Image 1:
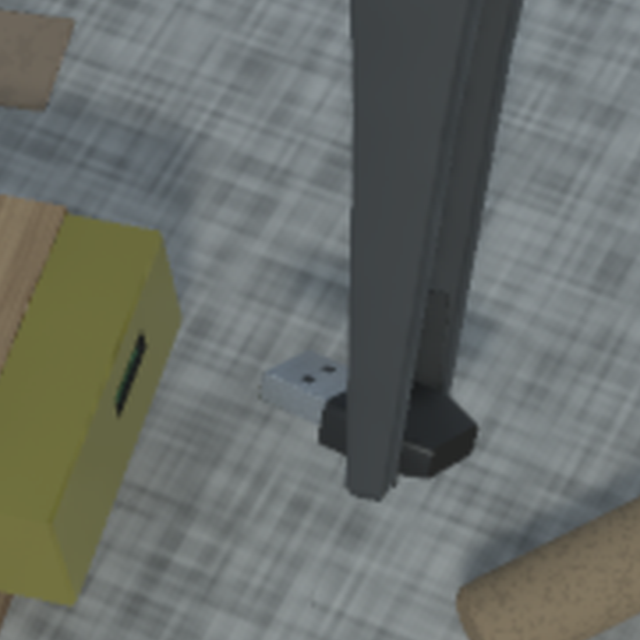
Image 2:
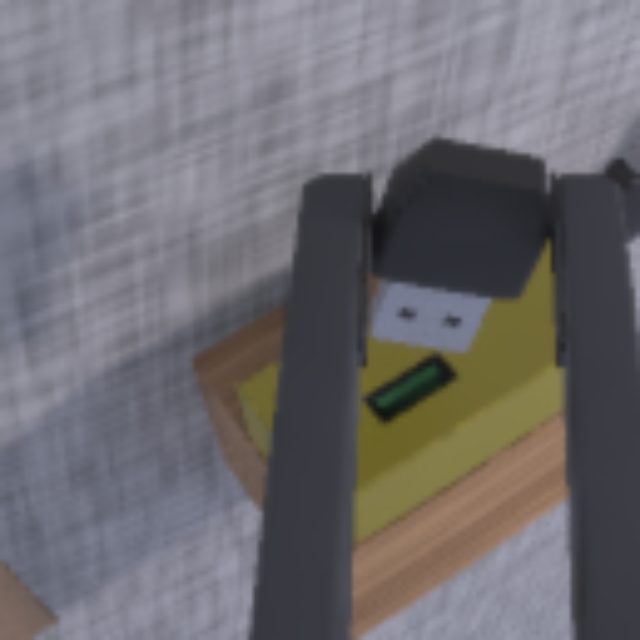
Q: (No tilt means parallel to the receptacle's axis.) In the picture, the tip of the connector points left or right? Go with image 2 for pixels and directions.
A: left
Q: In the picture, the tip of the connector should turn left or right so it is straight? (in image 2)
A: right
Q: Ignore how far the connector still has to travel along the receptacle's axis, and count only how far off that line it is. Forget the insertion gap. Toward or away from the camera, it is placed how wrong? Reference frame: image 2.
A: Too much toward the camera
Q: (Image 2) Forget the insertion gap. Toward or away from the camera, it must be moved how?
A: Away from the camera
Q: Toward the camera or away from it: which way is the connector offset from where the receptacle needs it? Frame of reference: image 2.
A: Toward
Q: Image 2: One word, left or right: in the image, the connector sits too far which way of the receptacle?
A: right
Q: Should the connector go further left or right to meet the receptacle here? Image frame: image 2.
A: left
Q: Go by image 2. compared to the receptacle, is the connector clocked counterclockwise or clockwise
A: clockwise
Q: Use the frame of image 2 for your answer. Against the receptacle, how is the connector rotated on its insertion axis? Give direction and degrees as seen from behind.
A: Clockwise 36°
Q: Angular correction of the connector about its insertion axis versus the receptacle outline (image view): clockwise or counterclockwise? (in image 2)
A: counterclockwise
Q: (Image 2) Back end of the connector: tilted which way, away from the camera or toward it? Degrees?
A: Away from the camera, 6°
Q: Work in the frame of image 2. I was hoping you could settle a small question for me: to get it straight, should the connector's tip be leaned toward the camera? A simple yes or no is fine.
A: No
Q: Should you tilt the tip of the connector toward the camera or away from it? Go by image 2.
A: away
